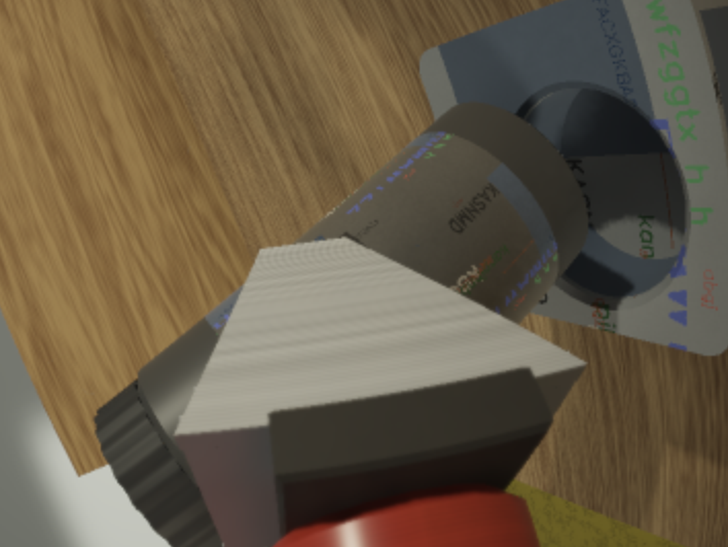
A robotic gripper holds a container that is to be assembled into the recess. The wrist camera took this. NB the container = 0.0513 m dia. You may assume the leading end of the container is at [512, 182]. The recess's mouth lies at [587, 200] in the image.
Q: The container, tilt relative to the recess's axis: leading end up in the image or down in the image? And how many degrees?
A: Up, 14 degrees
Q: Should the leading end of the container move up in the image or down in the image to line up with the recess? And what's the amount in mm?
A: Down, 14 mm
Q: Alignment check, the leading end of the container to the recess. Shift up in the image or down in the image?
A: Down
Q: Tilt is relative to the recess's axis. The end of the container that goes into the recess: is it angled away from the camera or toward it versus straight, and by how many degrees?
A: Toward the camera, 12°
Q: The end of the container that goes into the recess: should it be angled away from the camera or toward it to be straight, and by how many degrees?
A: Away from the camera, 12°
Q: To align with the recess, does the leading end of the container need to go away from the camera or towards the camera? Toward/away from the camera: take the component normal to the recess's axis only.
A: Towards
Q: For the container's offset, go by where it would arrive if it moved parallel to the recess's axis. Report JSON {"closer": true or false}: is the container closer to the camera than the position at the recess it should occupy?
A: {"closer": false}
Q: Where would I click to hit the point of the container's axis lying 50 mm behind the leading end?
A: [385, 307]
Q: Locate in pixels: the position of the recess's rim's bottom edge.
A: [631, 301]
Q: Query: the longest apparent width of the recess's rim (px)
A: 223 px
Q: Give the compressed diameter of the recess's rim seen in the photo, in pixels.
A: 164 px
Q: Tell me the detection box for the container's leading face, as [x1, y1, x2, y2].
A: [446, 104, 585, 252]
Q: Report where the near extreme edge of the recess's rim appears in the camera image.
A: [668, 156]
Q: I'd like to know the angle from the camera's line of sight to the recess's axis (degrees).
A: 37 degrees
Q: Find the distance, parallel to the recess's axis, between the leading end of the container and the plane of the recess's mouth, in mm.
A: 9 mm
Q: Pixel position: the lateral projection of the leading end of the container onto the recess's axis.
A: [570, 212]
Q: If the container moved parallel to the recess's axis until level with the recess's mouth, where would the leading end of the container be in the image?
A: [531, 172]
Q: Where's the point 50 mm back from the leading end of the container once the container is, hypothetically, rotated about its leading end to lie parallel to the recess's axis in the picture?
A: [371, 252]
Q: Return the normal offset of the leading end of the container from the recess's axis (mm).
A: 19 mm
